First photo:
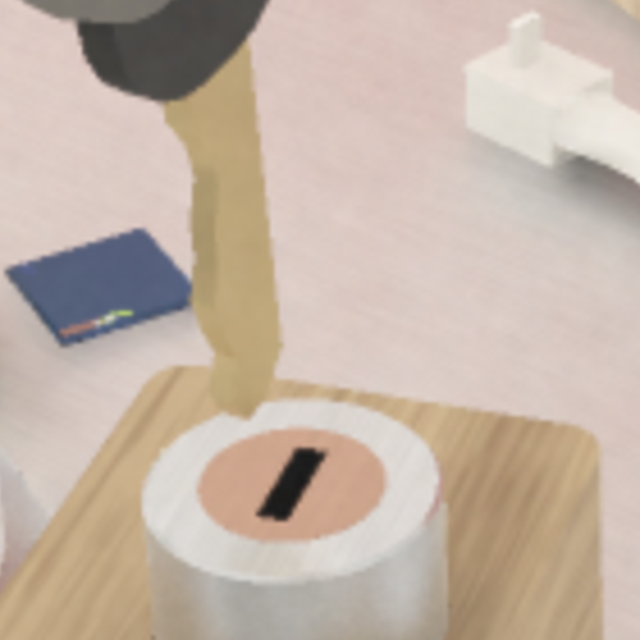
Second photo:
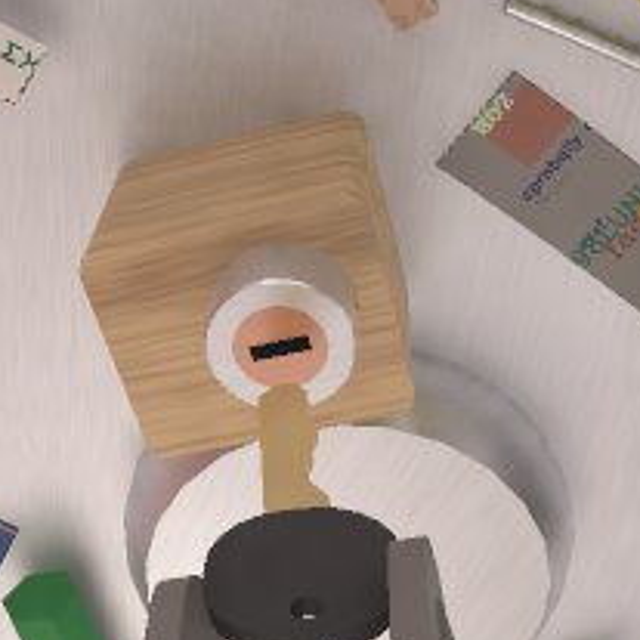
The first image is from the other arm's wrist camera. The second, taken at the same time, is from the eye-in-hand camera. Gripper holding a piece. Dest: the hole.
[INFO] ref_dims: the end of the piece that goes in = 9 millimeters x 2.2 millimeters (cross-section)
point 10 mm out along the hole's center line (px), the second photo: (276, 382)
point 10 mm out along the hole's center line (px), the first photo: (284, 378)
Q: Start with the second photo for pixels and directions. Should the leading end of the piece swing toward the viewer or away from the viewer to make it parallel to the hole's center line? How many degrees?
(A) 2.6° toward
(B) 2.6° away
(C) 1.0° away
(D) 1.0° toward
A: A
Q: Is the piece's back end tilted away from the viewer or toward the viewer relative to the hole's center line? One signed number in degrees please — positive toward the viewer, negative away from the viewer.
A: 2.6
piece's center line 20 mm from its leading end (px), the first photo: (220, 202)
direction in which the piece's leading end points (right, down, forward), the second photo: [-0.03, -0.63, 0.77]
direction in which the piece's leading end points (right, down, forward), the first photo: [0.06, 0.84, 0.54]
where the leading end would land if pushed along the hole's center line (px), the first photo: (250, 482)
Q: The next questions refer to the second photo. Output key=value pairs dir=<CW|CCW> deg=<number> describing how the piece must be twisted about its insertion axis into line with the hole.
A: dir=CCW deg=10.5
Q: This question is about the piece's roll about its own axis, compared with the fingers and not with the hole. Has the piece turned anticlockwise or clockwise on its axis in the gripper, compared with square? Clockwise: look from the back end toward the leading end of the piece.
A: clockwise
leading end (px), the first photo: (244, 406)
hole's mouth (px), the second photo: (280, 348)
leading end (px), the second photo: (287, 389)
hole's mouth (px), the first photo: (292, 484)
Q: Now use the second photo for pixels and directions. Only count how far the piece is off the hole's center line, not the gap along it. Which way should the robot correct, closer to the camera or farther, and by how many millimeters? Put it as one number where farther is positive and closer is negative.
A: -3 mm
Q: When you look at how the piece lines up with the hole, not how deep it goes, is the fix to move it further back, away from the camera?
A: No
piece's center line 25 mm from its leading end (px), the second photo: (295, 484)
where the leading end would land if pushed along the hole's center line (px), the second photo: (289, 364)
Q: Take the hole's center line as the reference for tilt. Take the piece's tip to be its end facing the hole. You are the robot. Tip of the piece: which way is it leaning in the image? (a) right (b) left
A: b
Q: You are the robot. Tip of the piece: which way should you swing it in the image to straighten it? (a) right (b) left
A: a
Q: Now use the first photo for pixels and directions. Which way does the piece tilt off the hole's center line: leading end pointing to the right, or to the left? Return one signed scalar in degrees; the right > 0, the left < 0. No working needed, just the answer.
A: 1.7
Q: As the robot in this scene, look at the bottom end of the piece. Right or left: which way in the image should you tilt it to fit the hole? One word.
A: left
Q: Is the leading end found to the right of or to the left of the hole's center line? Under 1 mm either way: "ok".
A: left
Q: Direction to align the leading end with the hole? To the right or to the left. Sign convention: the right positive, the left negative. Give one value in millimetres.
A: 3
